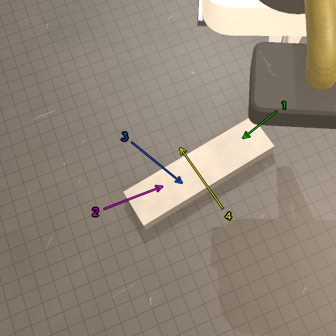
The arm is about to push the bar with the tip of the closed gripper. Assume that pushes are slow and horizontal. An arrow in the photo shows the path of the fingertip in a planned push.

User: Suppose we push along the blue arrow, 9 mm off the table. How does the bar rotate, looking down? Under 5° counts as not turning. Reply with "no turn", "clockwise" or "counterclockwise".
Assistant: counterclockwise
